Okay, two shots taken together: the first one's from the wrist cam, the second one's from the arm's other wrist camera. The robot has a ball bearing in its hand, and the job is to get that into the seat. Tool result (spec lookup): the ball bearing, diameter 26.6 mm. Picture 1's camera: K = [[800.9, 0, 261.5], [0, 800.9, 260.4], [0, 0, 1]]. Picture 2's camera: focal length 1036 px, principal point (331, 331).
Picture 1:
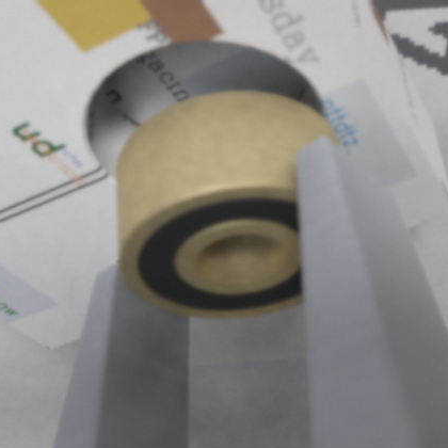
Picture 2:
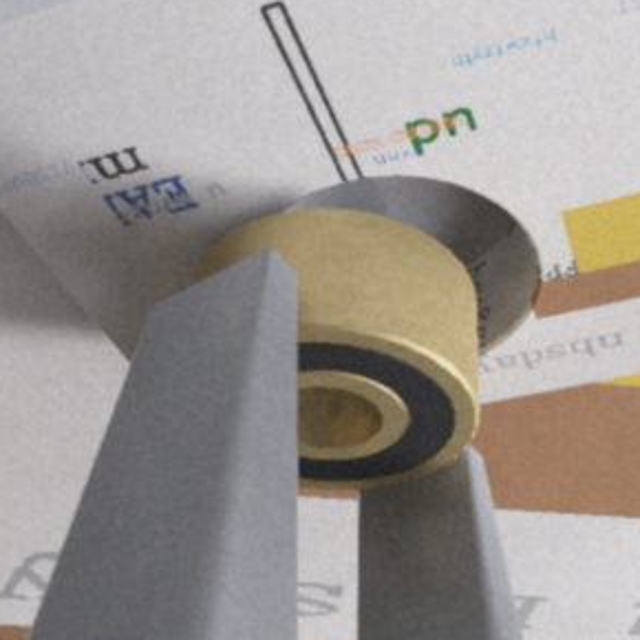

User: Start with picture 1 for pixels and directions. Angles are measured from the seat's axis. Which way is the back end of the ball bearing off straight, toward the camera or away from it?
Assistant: Away from the camera, by 1.7°.

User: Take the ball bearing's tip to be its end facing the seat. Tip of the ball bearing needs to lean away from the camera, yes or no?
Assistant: Yes

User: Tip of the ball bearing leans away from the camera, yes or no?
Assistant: No

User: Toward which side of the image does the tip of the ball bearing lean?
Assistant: Left

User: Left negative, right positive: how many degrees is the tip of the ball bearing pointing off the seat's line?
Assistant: -3.3°

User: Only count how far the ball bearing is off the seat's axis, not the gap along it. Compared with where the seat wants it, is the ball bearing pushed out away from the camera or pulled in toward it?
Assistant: Pushed out

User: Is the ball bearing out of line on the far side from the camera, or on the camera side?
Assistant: On the far side from the camera, 5.1 mm.

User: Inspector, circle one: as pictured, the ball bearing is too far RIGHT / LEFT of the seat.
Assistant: Right
